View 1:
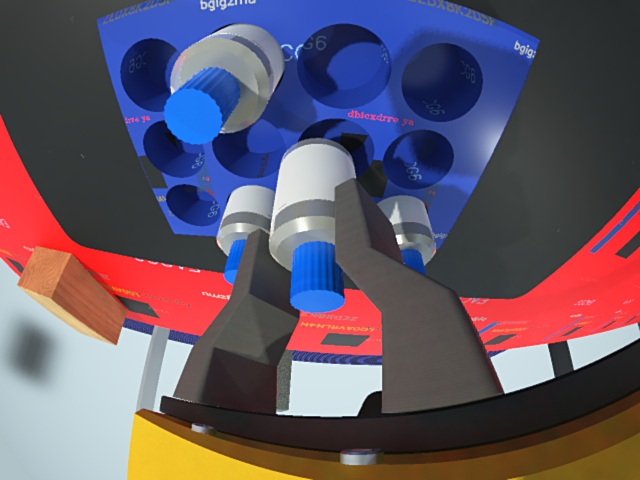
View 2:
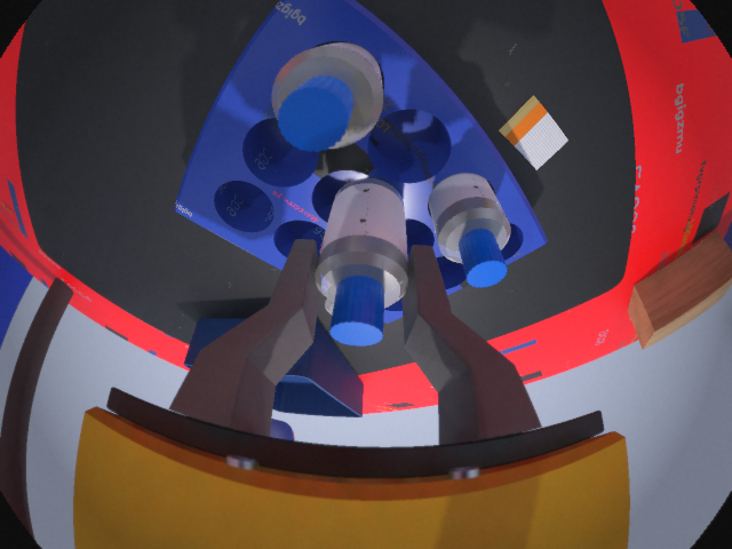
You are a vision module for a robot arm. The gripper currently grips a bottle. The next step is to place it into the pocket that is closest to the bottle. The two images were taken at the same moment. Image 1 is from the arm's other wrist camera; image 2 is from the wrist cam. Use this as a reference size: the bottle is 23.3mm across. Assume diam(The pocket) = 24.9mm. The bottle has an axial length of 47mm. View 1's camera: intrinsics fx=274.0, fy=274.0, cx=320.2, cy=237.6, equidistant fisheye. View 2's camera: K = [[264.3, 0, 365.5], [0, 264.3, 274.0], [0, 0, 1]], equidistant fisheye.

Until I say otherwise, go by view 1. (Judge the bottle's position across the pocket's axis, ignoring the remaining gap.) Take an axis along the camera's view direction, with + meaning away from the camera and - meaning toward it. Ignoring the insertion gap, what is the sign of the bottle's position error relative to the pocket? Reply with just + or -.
+
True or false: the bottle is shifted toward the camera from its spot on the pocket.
False
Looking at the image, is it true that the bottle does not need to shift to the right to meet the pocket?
No
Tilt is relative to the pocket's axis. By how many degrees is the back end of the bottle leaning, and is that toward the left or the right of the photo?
2°, toward the right.
